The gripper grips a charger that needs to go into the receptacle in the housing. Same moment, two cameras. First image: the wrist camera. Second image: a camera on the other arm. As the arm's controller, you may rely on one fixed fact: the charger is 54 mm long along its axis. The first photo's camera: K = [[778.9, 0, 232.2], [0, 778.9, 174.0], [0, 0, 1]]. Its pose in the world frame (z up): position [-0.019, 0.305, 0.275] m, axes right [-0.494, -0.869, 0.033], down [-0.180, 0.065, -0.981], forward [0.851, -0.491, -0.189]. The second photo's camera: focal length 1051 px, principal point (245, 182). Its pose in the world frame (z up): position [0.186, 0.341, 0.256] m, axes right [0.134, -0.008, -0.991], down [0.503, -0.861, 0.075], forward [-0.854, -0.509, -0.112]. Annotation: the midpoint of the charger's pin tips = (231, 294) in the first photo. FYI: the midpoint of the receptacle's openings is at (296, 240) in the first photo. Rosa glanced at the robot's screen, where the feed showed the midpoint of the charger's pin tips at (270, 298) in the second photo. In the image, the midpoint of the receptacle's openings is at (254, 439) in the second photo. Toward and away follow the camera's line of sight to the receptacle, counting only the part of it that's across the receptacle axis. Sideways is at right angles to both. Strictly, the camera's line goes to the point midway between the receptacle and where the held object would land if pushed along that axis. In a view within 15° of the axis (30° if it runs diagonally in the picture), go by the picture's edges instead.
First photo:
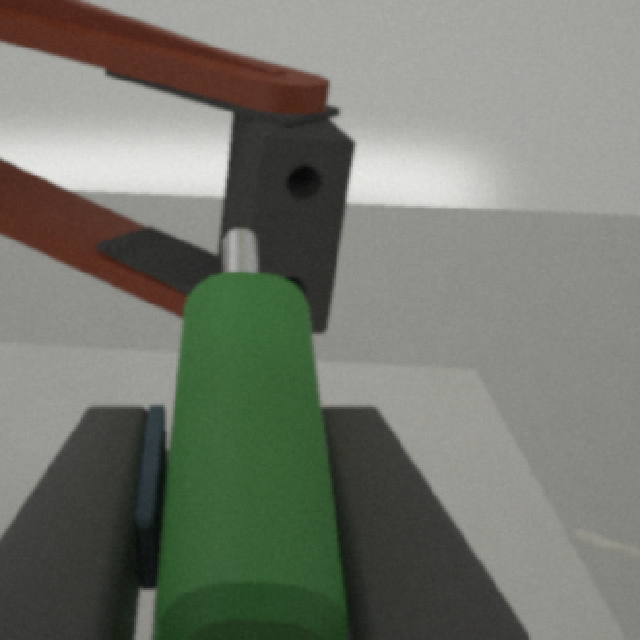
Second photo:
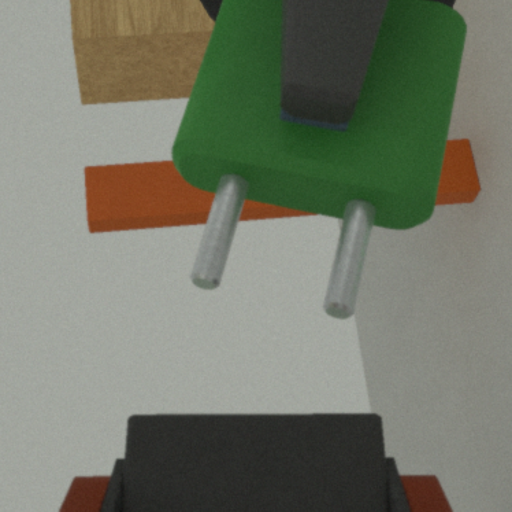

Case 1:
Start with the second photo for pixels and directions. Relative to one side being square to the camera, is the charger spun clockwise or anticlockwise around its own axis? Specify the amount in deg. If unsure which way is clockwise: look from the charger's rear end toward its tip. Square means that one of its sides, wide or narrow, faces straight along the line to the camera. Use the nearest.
clockwise, 6.6 degrees
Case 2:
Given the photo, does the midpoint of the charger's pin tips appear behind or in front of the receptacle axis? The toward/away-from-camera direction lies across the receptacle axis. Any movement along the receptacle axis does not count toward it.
in front
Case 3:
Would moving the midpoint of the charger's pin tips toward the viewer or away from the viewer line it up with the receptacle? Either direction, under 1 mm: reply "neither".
away
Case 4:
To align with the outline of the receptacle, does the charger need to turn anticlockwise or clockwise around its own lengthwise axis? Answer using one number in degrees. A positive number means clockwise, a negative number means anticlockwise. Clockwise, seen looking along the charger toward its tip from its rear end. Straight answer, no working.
0.3
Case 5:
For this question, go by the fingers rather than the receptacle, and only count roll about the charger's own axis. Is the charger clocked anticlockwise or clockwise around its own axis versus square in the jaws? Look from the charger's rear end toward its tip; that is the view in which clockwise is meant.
clockwise
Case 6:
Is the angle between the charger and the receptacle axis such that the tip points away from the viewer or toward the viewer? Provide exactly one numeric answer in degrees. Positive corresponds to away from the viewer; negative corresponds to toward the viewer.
9.2
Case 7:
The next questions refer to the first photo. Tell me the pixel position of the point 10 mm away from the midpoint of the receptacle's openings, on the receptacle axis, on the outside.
(314, 267)
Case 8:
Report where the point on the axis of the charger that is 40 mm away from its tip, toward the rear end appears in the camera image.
(231, 572)
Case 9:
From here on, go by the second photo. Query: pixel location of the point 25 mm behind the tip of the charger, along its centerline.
(308, 151)
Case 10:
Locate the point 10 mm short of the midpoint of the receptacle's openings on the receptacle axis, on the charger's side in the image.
(254, 375)
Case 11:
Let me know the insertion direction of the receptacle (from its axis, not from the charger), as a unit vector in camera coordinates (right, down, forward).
[0.00, 0.75, -0.66]
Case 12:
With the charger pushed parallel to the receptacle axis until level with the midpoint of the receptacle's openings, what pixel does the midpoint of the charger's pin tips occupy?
(271, 390)
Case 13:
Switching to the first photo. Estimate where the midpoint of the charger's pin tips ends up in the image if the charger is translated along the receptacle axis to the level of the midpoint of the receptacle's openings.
(214, 251)
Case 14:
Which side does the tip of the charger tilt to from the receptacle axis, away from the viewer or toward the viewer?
toward
